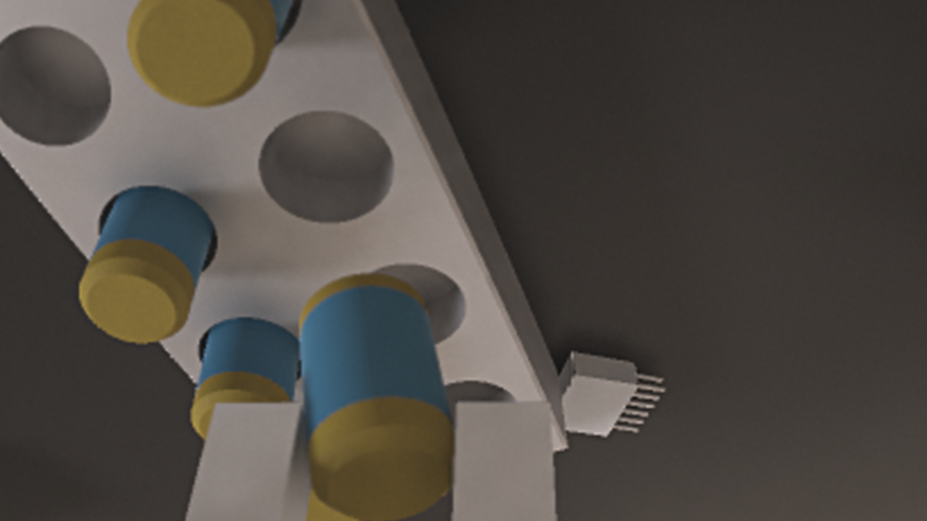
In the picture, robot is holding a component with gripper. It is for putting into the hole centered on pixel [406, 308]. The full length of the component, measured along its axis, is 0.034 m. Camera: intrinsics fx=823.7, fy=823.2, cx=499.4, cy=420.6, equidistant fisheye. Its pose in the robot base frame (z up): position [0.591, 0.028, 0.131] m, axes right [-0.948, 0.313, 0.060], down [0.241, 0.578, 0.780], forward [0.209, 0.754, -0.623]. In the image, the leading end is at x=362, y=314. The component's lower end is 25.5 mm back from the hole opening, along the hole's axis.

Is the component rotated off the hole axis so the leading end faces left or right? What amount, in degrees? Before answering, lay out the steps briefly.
Leading end at x=362, y=314
30 mm back along its center line: x=385, y=465
If it were straight, that would be at x=352, y=471
The difference has a component of 32.9 px right
At about 7.47 px/mm, that's 32.9 / 7.47 = 4.4 mm
Its tail end leans asin(4.4 / 30) = 8° that way, so its leading end points left
Answer: Left, 8°
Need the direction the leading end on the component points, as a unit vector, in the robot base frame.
[0.15, -0.03, -0.99]
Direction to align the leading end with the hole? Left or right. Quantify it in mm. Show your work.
Leading end at x=362, y=314, hole at x=406, y=308
Gap along the axis ≈ 25.5 mm
Pushed straight in, it lands at x=370, y=217
Its miss has a component of 40.9 px left
Scale that way ≈ 5.29 px/mm
Offset = 40.9 / 5.29 = 7.7 mm
Answer: Right, 7.7 mm
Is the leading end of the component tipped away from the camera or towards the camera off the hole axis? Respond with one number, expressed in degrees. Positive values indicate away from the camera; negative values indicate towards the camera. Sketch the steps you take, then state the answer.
If it were straight, the component would be seen about 44° from end-on
It's seen about 42° from end-on
Its tail end leans 44 - 42 = 2° towards the camera, so its leading end points away from the camera
Answer: 2
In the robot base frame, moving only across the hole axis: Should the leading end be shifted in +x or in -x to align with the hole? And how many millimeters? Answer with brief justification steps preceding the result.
Move right ≈ 7.7 mm, along [-0.90, 0.44, 0.00]
Move away from the camera ≈ 22.4 mm, along [0.44, 0.90, 0.00]
x: 7.7 × -0.9 + 22.4 × 0.44 = 2.9 mm
Answer: +x, 2.9 mm
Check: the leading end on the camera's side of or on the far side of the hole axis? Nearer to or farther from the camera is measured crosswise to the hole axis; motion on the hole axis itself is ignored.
Camera's side
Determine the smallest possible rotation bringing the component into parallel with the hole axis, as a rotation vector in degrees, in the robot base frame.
[2, 8, 0]
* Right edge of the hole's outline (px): x=465, y=311
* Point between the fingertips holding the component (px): x=383, y=427
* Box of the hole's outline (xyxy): [347, 263, 466, 349]
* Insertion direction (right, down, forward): [-0.06, -0.78, 0.62]
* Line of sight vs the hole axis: 43°
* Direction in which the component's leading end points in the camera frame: [-0.21, -0.75, 0.62]
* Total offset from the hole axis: 23.7 mm
